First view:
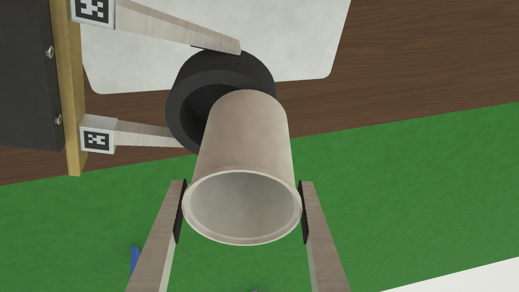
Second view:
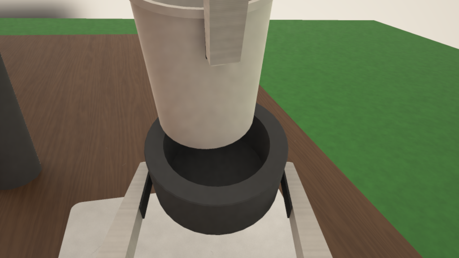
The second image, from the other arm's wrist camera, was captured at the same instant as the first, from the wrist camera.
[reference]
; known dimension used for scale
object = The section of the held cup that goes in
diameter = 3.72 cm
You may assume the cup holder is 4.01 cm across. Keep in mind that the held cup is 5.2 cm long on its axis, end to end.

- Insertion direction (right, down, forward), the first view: [0.01, -0.65, 0.76]
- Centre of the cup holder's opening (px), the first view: (221, 120)

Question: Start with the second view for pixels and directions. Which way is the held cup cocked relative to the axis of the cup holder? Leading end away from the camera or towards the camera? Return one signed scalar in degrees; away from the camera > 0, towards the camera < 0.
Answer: 0
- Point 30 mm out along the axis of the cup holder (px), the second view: (216, 76)
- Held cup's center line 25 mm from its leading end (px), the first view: (245, 160)
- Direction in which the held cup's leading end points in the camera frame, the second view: [-0.03, 0.66, 0.75]
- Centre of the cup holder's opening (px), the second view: (216, 140)
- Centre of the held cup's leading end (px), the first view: (247, 123)
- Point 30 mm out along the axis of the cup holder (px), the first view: (214, 164)
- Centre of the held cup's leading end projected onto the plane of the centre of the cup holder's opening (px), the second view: (206, 117)

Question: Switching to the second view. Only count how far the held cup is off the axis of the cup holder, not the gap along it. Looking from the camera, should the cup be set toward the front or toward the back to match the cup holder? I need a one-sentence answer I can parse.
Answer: It should be set toward the front.

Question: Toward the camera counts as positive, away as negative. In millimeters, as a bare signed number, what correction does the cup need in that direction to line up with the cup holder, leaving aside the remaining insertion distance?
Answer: 12.2
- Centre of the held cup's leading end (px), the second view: (206, 111)
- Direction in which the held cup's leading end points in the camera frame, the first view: [0.01, -0.65, 0.76]

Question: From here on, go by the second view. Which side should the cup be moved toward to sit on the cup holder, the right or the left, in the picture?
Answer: right
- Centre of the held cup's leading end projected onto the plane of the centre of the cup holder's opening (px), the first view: (248, 120)
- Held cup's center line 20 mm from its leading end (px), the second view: (205, 70)

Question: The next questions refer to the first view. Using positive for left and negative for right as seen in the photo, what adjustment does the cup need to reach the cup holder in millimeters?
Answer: +12.5 mm
